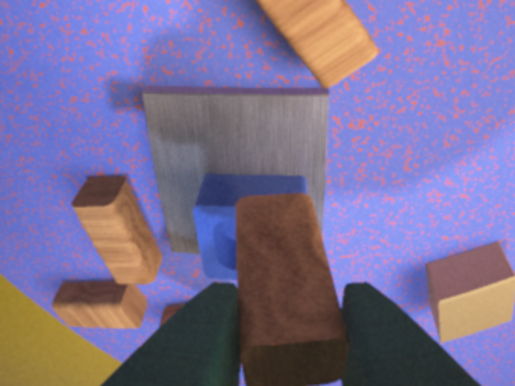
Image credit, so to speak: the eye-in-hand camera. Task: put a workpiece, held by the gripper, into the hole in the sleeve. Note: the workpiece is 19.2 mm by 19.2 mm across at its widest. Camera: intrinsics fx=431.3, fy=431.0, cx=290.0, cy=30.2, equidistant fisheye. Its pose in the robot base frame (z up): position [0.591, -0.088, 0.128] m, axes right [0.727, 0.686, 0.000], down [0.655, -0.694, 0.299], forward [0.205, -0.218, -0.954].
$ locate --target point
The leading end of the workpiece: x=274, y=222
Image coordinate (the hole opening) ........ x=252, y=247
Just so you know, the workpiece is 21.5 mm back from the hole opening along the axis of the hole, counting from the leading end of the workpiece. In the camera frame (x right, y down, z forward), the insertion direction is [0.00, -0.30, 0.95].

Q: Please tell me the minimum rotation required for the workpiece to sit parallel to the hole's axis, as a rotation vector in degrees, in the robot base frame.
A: [5, -5, 0]
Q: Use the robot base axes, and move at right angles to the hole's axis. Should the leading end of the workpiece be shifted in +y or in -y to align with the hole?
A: -y
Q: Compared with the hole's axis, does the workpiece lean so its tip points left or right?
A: Left
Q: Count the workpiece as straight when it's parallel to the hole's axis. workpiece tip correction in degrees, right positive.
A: 7
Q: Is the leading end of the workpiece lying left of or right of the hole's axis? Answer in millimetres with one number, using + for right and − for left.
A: 5.9
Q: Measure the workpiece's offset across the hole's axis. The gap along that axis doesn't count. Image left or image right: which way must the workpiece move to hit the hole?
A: Image left
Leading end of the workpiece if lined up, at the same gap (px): x=247, y=295
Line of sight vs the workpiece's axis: 43°
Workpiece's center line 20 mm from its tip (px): x=282, y=281
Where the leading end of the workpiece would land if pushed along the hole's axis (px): x=277, y=174
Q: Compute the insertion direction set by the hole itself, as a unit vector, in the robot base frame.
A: [0.00, 0.00, -1.00]
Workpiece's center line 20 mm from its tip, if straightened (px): x=272, y=282
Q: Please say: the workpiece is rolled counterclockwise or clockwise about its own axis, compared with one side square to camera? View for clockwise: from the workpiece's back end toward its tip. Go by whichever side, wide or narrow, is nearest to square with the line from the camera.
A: Clockwise
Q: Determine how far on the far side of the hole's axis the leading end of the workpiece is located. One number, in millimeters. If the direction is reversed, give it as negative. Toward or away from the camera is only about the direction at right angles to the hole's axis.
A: -32.5
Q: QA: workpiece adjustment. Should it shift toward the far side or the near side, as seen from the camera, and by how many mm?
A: Far side, 32.5 mm
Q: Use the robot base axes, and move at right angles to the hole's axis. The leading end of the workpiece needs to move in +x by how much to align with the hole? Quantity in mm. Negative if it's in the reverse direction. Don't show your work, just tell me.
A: 15.5
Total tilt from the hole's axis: 7°
